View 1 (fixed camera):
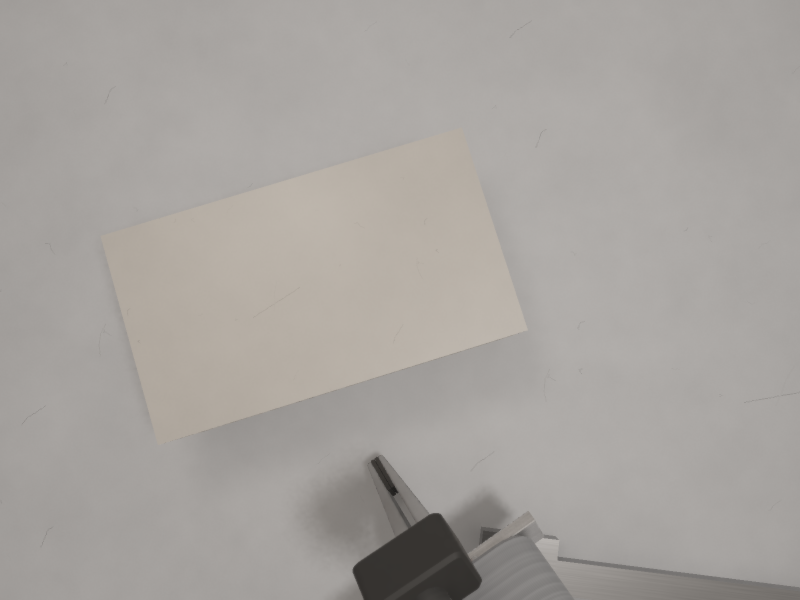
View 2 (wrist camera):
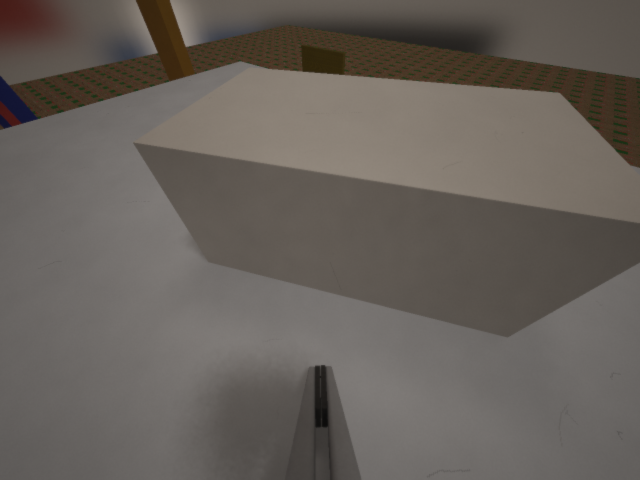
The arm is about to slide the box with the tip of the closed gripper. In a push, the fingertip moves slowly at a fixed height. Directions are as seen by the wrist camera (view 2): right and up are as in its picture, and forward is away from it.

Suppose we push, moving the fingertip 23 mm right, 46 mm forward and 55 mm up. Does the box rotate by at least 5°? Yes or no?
No

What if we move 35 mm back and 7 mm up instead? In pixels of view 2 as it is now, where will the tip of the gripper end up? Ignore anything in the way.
[320, 414]

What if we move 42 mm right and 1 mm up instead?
[414, 371]

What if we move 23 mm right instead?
[372, 373]
